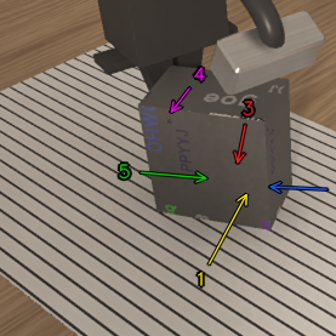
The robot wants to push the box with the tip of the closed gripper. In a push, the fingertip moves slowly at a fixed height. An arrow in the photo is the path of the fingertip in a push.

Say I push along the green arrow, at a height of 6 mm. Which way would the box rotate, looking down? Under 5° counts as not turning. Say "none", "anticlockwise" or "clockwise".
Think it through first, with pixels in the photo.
The push goes from (140, 172) to (205, 178).
In the photo, it goes mostly right.
The center of mass is at (220, 147). Projected to the push's height, it's at (225, 190).
The push's line passes above the center of mass.
Pushing right, above the center of mass, turns it clockwise.
Answer: clockwise
